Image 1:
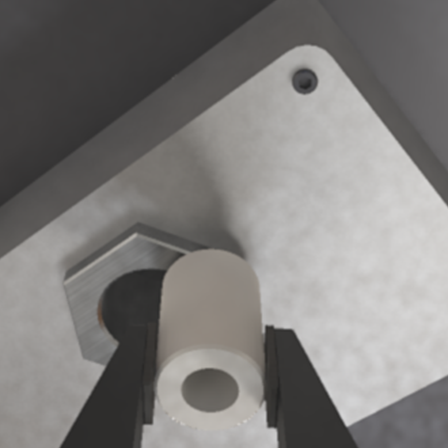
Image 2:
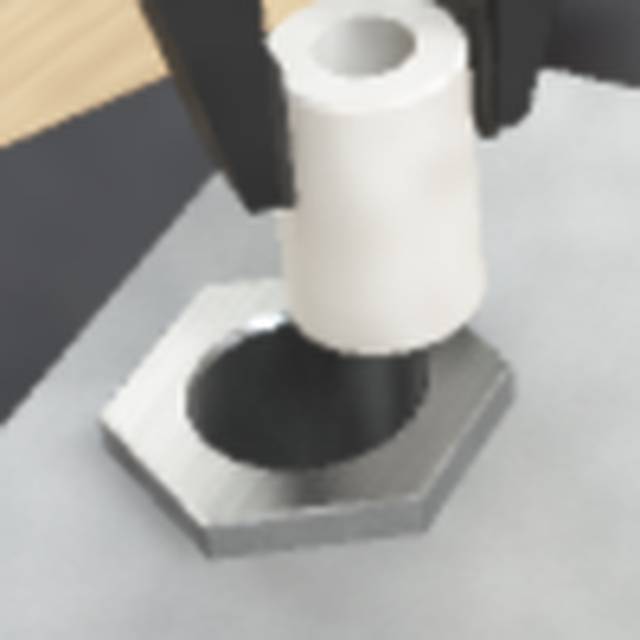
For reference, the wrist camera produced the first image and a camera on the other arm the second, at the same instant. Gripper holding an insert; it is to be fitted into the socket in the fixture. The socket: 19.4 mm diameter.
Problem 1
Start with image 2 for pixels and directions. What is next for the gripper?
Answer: Shift the insert 7.6 mm left and 9.9 mm to the near side. Then push it straight in.
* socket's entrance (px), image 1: (153, 315)
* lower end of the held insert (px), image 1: (211, 290)
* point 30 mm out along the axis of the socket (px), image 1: (138, 431)
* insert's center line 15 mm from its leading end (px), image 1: (210, 343)
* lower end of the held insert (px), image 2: (385, 289)
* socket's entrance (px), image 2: (307, 386)
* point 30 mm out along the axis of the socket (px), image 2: (271, 109)
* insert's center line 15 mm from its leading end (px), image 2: (373, 155)
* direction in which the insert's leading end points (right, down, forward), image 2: [-0.01, 0.84, 0.54]
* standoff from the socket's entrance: 1.2 mm
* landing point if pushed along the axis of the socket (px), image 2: (386, 300)
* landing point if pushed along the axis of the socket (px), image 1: (211, 286)
